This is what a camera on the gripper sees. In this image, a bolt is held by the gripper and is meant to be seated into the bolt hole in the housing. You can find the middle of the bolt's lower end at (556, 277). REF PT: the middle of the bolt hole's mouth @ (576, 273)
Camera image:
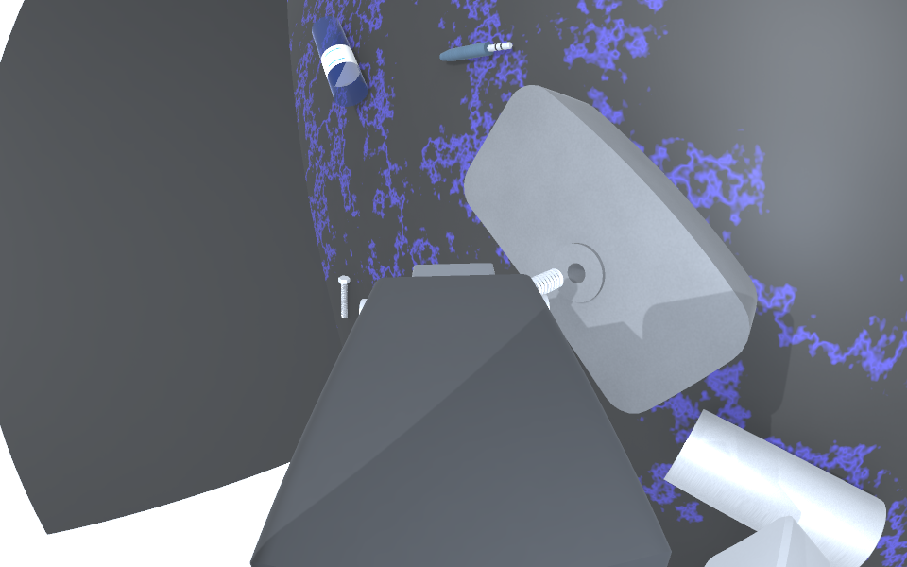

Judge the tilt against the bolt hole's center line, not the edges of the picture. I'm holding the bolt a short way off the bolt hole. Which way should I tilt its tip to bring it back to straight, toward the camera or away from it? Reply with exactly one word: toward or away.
away
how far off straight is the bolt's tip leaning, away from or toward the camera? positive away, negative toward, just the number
-10.1°
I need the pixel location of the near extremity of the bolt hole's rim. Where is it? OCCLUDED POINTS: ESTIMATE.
(584, 270)
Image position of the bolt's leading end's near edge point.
(563, 275)
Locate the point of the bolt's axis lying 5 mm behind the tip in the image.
(545, 283)
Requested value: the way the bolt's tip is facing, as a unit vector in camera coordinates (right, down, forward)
[0.82, -0.30, 0.48]
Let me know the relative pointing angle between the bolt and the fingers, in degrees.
56.3
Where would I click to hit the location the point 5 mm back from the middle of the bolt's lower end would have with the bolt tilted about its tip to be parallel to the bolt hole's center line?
(546, 281)
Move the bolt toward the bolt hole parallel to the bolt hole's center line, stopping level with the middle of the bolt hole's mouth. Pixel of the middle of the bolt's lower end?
(577, 270)
